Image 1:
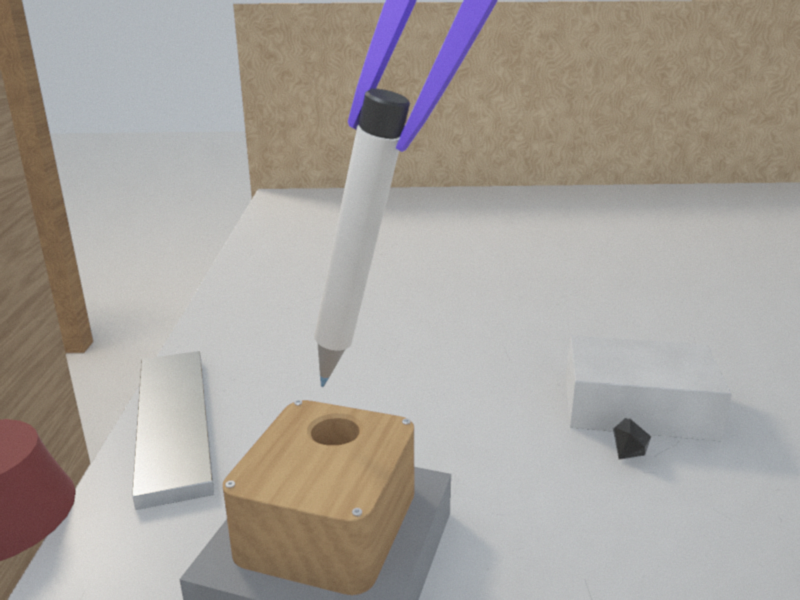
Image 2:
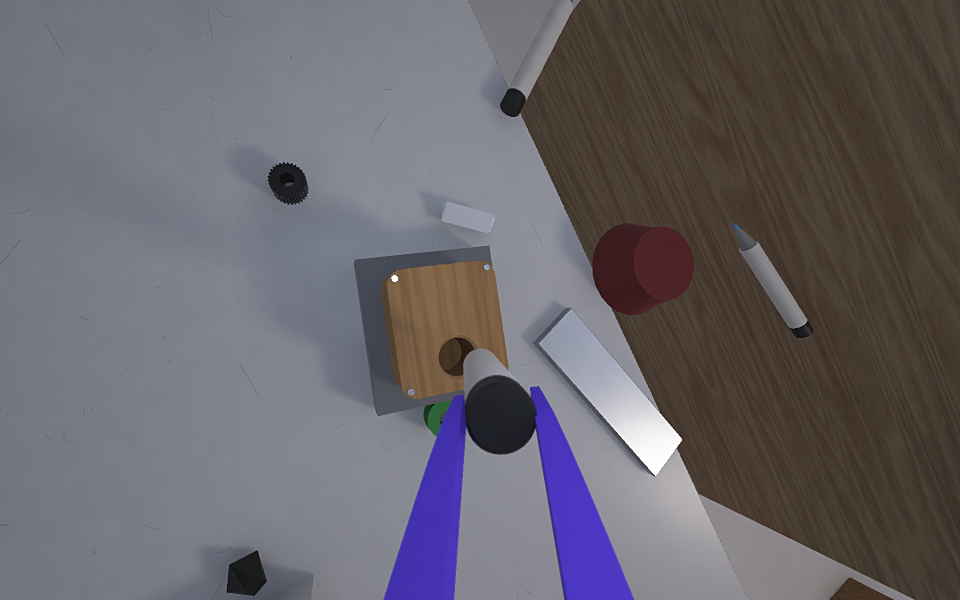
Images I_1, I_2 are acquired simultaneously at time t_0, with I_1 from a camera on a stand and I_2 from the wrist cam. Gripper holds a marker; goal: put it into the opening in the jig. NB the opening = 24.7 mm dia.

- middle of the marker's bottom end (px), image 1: [322, 386]
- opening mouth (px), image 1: [335, 428]
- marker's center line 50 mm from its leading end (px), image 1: [341, 301]
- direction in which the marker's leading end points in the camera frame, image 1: [-0.23, 0.84, 0.50]
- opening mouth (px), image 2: [458, 356]
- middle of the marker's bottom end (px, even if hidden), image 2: [478, 360]
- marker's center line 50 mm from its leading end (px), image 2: [482, 371]
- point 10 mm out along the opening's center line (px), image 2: [462, 358]
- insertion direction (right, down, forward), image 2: [-0.32, 0.05, 0.95]
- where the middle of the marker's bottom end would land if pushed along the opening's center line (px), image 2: [467, 357]
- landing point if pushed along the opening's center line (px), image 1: [324, 425]

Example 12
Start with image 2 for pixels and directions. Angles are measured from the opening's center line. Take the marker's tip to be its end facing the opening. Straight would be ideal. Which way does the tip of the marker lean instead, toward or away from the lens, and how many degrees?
Away from the lens, 14°

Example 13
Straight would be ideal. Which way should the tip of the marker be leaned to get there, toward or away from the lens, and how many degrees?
Toward the lens, 14°

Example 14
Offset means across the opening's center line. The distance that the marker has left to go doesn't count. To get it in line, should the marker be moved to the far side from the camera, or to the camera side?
To the camera side, 6.1 mm.

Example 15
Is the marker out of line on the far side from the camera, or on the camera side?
On the far side from the camera, 6.1 mm.

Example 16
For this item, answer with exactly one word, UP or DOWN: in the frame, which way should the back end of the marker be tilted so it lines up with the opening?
UP

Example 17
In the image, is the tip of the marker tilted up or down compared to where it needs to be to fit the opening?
up
